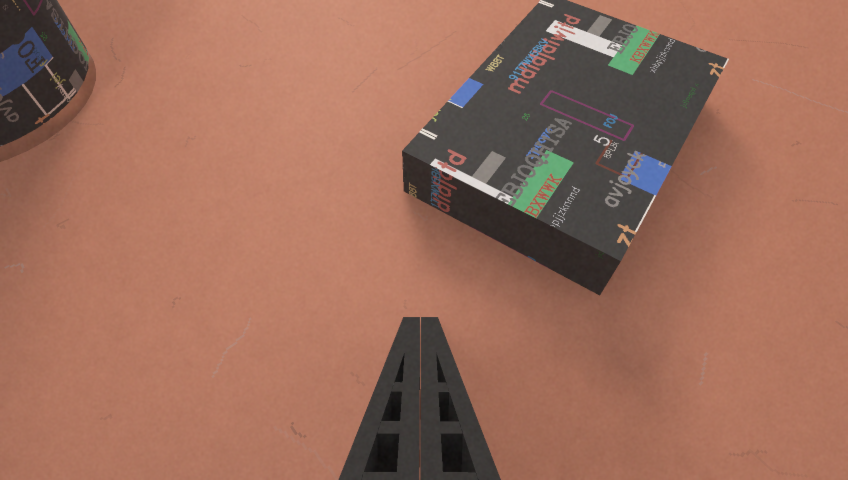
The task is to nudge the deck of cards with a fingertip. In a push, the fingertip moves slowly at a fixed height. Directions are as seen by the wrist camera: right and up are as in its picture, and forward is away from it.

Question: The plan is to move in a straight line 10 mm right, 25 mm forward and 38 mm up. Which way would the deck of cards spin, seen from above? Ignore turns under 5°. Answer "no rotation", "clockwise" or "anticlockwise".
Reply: clockwise

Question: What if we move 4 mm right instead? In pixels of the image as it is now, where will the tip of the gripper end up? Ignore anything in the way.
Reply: (439, 334)
